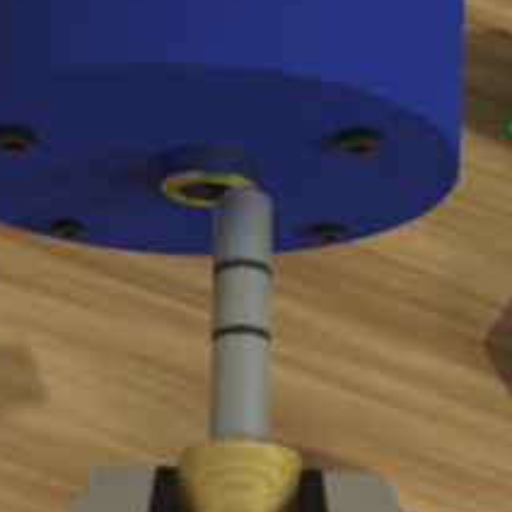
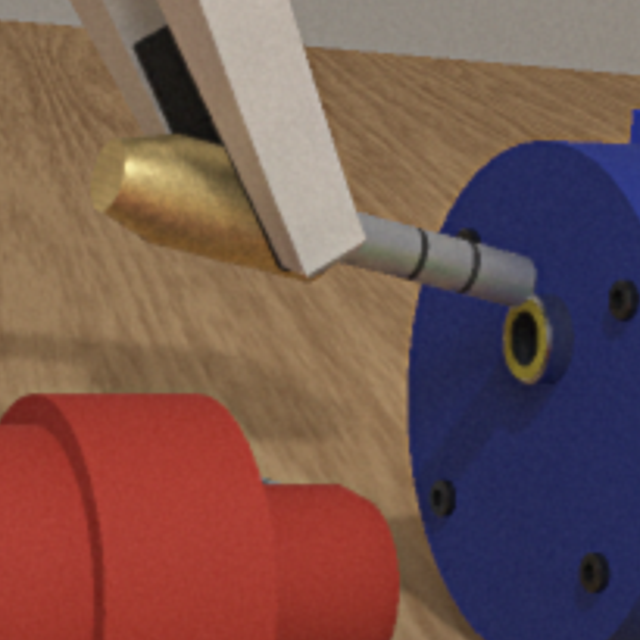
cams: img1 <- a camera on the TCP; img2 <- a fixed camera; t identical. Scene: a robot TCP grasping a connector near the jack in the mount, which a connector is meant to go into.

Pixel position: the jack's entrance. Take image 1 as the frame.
(207, 191)

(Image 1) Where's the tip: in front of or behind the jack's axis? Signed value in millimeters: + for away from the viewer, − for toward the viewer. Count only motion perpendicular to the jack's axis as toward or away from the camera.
-7.8

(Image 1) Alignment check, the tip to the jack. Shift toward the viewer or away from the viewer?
Away

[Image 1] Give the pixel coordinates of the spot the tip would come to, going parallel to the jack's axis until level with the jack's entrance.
(243, 168)

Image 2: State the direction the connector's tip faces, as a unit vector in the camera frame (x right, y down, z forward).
[0.81, 0.20, 0.55]

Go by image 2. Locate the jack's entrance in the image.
(524, 338)

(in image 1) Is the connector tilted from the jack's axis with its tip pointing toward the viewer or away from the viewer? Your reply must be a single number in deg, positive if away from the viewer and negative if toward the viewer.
11.8

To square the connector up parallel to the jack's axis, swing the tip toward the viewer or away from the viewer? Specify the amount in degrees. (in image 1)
11.8° toward

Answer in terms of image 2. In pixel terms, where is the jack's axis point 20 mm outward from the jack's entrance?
(383, 338)

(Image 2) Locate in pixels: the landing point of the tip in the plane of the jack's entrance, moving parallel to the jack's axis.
(548, 283)

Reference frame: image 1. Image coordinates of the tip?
(243, 197)

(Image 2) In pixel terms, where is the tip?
(526, 283)

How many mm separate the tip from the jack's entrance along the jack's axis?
3.2 mm

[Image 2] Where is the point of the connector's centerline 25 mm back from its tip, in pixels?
(353, 238)

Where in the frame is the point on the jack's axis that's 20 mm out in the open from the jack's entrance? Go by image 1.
(203, 358)

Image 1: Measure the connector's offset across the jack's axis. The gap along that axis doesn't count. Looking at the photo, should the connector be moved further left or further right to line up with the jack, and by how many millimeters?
Further left, 4.1 mm

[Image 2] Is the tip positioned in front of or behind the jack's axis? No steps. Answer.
In front
